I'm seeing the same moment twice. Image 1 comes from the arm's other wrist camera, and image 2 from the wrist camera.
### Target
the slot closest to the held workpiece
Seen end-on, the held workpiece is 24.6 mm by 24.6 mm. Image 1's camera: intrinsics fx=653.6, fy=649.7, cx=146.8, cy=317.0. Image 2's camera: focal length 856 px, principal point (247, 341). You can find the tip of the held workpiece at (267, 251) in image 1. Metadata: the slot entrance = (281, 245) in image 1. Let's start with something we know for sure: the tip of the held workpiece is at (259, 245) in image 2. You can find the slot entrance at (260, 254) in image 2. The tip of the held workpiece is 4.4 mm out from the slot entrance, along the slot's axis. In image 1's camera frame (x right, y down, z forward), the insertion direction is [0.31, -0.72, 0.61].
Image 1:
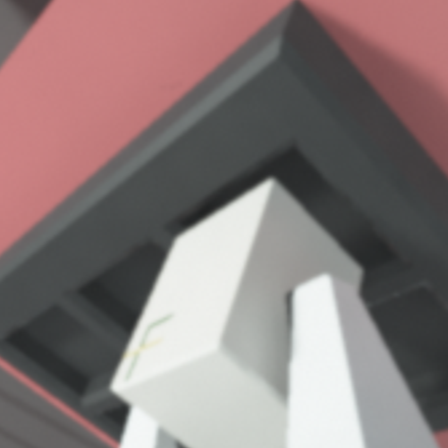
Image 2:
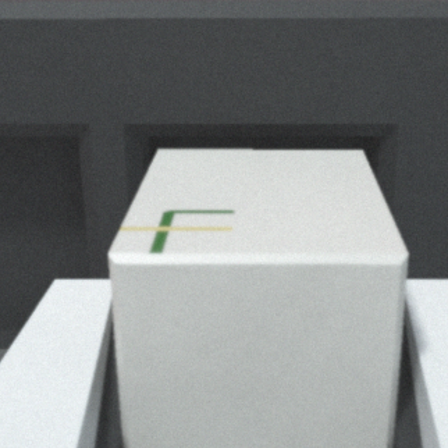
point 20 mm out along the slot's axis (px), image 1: (260, 320)
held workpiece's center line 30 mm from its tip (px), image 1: (228, 375)
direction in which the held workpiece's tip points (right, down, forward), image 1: [0.32, -0.73, 0.61]
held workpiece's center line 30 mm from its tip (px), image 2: (258, 348)
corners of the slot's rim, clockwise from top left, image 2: (139, 140), (382, 139), (368, 356), (152, 356)
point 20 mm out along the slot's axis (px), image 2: (260, 315)
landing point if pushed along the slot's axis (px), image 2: (259, 233)
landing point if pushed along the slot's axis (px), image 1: (271, 236)
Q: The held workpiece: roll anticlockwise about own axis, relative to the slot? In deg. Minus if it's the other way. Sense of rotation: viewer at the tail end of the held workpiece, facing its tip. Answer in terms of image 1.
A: 0
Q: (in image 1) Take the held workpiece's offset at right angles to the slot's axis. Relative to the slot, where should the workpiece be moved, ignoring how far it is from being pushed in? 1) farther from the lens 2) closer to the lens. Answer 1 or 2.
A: 1
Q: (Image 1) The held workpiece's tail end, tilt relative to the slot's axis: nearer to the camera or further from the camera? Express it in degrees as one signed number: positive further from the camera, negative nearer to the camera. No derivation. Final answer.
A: 0
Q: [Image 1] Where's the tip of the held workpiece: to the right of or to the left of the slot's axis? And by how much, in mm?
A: left, 2 mm
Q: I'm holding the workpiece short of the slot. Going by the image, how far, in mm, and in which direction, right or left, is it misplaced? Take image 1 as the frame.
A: 2 mm, left
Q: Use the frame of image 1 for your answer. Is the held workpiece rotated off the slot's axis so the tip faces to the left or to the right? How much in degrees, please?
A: 0 degrees
